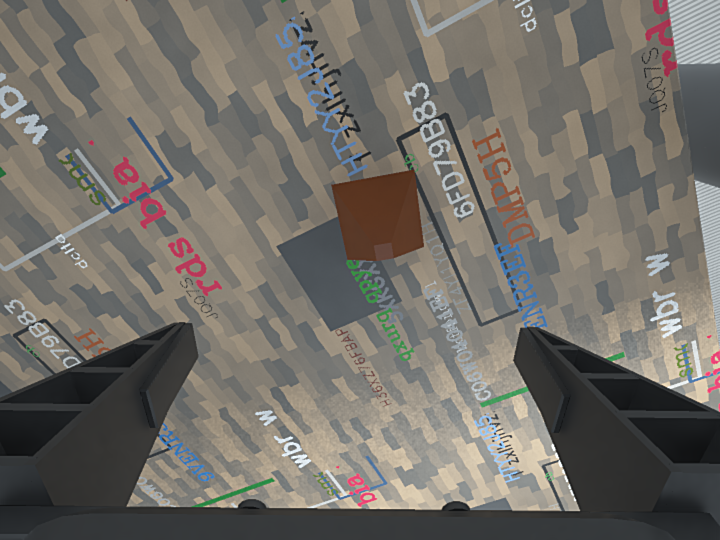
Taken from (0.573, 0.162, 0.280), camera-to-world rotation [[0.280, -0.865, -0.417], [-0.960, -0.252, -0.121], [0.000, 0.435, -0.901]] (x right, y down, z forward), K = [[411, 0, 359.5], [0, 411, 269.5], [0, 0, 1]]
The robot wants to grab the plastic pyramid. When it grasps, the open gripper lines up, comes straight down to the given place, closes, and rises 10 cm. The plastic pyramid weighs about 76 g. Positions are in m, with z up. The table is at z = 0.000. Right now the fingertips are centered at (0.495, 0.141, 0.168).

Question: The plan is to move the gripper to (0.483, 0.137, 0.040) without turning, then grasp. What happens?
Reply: It's held firmly, and lifts cleanly.

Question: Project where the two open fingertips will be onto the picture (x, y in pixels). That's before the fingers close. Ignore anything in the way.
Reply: (274, 235) and (444, 238)

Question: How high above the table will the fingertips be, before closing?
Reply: 0.040 m

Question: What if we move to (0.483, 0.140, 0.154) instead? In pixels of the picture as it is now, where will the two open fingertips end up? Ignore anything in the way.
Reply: (206, 345) and (489, 348)

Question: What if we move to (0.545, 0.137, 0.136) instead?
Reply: (254, 176) and (555, 181)

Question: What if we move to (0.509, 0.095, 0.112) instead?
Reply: (345, 266) and (578, 270)

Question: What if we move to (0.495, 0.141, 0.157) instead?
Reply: (207, 321) and (505, 325)

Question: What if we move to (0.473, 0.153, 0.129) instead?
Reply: (194, 321) and (437, 324)

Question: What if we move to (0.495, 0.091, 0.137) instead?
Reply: (344, 322) and (599, 326)

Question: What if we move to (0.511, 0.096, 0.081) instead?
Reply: (347, 237) and (551, 239)
